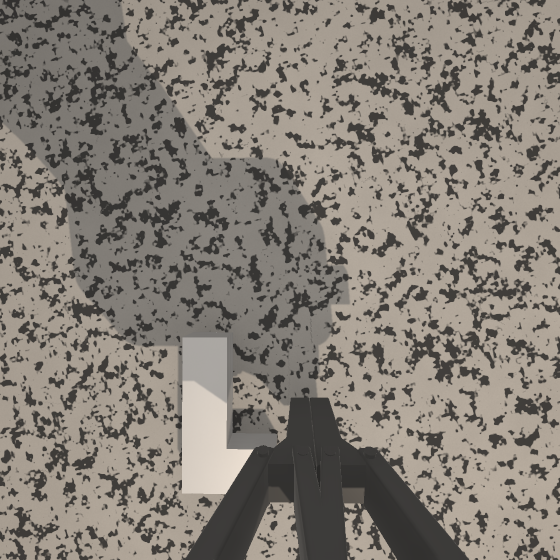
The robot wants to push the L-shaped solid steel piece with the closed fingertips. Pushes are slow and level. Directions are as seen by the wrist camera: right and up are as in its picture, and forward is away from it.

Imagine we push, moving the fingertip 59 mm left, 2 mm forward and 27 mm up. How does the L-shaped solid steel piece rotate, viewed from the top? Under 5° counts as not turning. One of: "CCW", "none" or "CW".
CCW

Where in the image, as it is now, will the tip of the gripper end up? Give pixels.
(193, 358)

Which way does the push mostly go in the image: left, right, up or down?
left

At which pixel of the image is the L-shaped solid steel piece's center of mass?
(219, 421)

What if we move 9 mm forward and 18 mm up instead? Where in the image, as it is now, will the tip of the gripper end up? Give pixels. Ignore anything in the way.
(307, 371)
